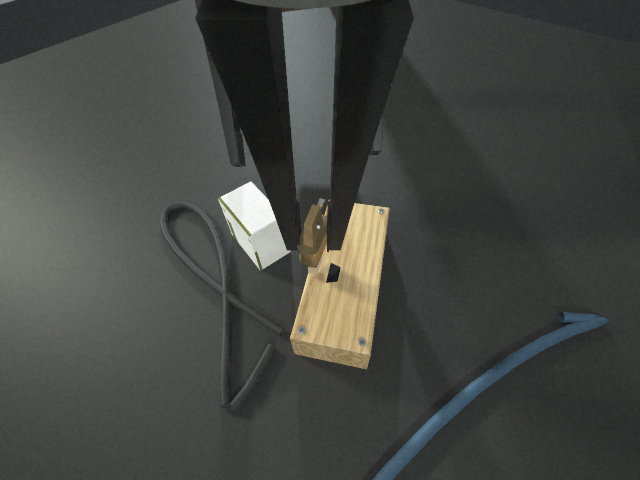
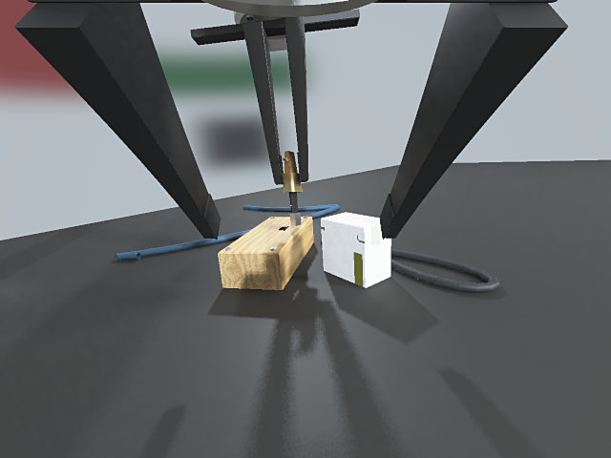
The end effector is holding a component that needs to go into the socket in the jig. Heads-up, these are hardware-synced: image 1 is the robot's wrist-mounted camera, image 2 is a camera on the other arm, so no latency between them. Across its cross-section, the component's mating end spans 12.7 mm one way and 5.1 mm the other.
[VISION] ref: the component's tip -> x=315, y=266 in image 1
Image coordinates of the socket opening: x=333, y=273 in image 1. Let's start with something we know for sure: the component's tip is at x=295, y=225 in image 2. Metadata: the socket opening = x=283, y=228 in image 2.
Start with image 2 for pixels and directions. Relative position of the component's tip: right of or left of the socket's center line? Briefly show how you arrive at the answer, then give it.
Tip at x=295, y=225, socket at x=283, y=228
Gap along the axis ≈ 2.7 mm
Pushed straight in, it lands at x=296, y=228
Its miss has a component of 12.7 px right
Scale that way ≈ 1.17 px/mm
Offset = 12.7 / 1.17 = 10.9 mm
Final answer: Right

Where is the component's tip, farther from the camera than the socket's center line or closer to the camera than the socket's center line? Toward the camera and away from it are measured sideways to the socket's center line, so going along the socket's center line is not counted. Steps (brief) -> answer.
Image 2: tip at x=295, y=225, socket at x=283, y=228
Image 1: tip at x=315, y=266, socket at x=333, y=273
Let g be the gap along the axis, d the offset away from image 2's camera, and s the offset to the right in image 2
s ≈ 10.8 mm
In image 2 it looks 1.5 mm out along the axis: 0.97 g + 0.25 d - 0.01 s = 1.5
In image 1 it looks 4.3 mm out along the axis: 0.52 g - 0.85 d - 0.09 s = 4.3
Solving: g = 2.8 mm, d = -4.5 mm
Final answer: Closer

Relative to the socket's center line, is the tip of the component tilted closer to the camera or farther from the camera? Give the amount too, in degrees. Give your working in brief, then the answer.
If it were straight, the component would be seen about 76° from end-on
It's seen about 86° from end-on
Its back end leans 86 - 76 = 10° farther from the camera, so its tip points closer to the camera
Final answer: 10 degrees closer
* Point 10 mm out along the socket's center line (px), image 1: x=333, y=264
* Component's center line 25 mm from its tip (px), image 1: x=314, y=248
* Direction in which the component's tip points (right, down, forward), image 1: [0.02, 0.46, 0.89]
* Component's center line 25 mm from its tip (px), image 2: x=293, y=195
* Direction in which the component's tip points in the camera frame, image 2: [0.08, 0.99, 0.09]
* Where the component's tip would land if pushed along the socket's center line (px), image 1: x=316, y=268

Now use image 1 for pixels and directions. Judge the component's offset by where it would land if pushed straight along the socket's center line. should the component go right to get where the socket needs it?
yes

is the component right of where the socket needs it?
no

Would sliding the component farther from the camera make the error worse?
Yes
